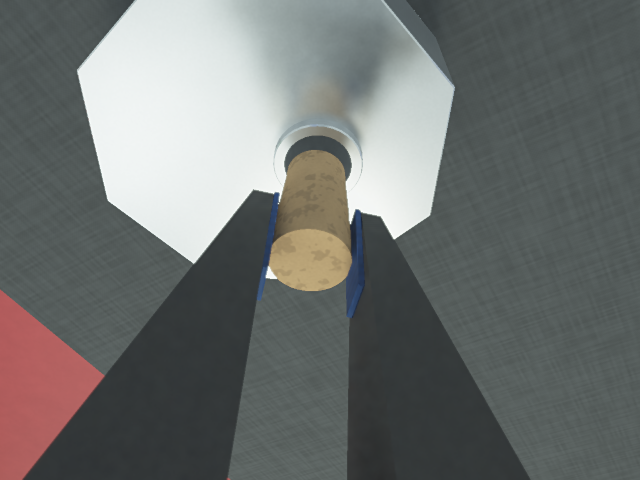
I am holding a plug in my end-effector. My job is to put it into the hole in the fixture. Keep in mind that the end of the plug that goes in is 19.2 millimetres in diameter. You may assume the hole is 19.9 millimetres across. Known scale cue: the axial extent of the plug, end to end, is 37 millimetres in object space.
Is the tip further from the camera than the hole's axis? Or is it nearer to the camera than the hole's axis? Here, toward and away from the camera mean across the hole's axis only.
Further
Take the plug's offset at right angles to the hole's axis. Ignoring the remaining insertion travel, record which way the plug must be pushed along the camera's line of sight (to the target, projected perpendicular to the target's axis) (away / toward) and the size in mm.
Toward, 1.7 mm
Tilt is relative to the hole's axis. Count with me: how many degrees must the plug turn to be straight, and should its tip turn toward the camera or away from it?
3 degrees, away from the camera.
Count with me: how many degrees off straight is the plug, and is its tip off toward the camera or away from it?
3 degrees, toward the camera.
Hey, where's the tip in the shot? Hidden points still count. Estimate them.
(316, 174)
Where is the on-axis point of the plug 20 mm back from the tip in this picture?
(313, 217)
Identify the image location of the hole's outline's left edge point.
(284, 163)
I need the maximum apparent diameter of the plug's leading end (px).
57 px
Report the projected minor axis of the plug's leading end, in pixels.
48 px
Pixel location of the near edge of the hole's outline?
(319, 135)
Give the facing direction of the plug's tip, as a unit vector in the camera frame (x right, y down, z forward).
[0.04, -0.65, 0.76]
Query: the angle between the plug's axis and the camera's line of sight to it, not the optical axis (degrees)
34 degrees
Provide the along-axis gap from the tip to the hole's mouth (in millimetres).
2.2 mm
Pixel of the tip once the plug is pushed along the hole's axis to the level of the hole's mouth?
(316, 170)
